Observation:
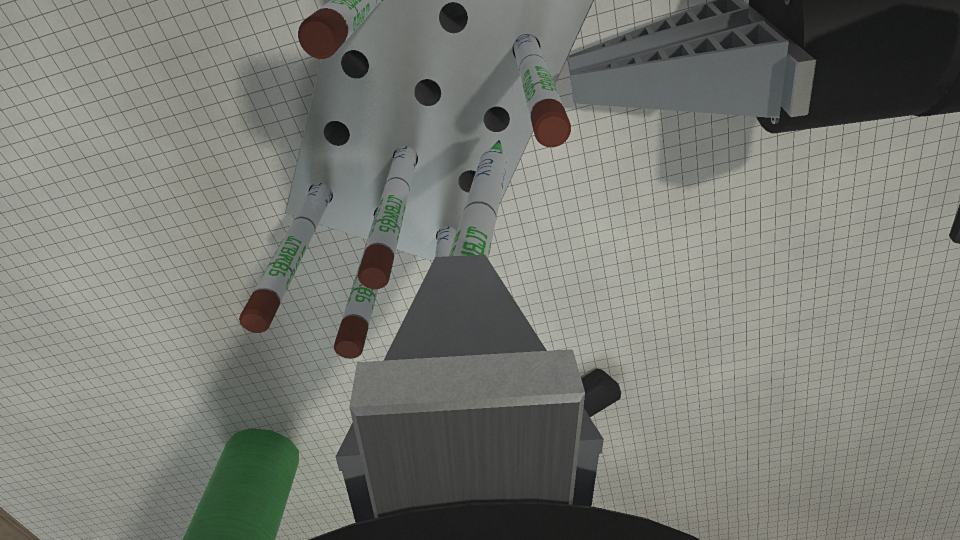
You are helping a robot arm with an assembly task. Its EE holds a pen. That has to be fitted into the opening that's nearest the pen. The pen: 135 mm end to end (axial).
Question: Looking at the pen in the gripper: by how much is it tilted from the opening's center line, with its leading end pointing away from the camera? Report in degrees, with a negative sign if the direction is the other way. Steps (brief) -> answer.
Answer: If it were straight, the pen would be seen about 21° from end-on
It's seen about 19° from end-on
Its back end leans 21 - 19 = 2° toward the camera, so its leading end points away from the camera
Final answer: +2
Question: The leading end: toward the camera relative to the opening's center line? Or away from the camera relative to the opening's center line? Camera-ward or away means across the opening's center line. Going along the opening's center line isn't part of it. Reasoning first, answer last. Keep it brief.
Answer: Leading end at [499, 141], opening at [496, 119]
Gap along the axis ≈ 29.8 mm
Pushed straight in, it lands at [496, 116]
Its miss has a component of 2.5 px toward the camera
Scale that way ≈ 2.21 px/mm
Offset = 2.5 / 2.21 = 1.1 mm
Final answer: Toward
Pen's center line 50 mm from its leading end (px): [486, 190]
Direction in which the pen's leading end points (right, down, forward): [0.11, -0.51, 0.85]
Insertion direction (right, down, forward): [-0.01, -0.55, 0.83]
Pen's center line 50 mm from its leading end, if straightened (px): [504, 197]
